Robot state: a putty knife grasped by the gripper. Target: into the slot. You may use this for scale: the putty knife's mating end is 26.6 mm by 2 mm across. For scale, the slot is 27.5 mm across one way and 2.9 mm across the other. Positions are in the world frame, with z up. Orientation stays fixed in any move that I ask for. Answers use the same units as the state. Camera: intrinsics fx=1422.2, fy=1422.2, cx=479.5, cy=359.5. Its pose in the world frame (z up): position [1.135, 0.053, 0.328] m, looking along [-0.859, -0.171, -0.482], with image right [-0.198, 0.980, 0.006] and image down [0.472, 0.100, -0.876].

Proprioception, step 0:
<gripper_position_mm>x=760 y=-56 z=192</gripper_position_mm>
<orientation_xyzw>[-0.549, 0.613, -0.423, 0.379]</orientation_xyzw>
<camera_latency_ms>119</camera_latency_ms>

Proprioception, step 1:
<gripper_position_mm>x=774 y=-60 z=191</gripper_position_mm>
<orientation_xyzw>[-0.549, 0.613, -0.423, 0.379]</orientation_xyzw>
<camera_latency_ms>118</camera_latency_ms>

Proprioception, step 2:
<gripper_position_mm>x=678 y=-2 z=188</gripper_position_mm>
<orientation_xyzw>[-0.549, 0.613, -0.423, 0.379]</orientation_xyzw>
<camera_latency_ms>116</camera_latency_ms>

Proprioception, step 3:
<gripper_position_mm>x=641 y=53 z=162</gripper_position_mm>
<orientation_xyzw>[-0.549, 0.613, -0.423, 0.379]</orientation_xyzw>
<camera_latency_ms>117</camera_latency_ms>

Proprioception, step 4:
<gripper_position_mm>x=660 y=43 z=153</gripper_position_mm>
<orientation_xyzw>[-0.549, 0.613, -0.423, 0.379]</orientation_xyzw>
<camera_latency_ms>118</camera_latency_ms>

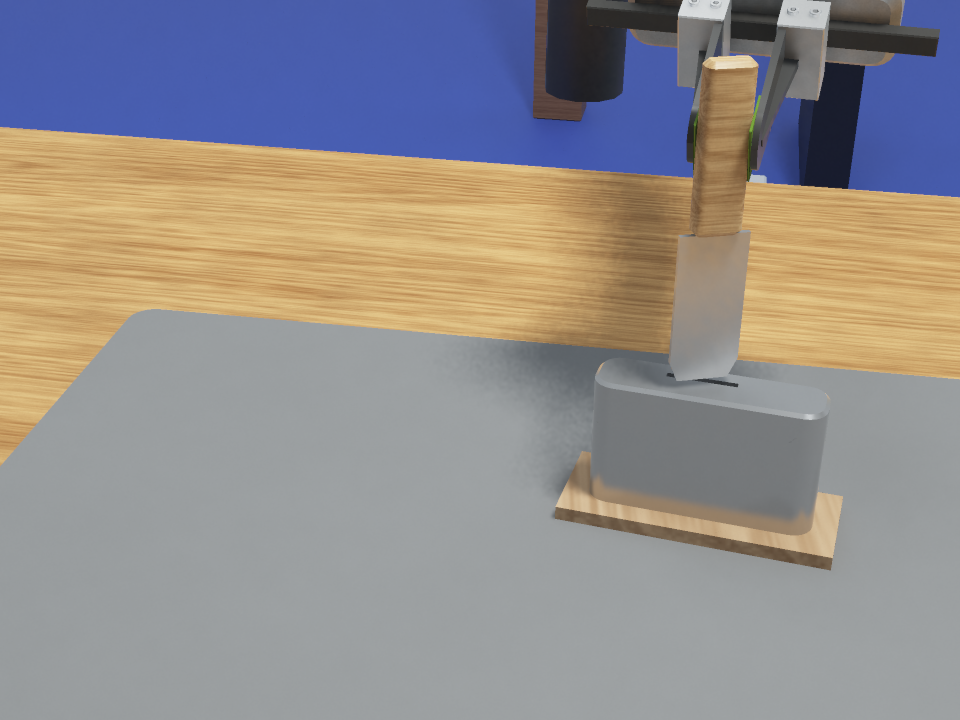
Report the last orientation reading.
[-0.549, 0.613, -0.423, 0.379]
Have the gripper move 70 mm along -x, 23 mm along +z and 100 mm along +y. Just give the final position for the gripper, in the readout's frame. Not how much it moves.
x=590 y=143 z=176
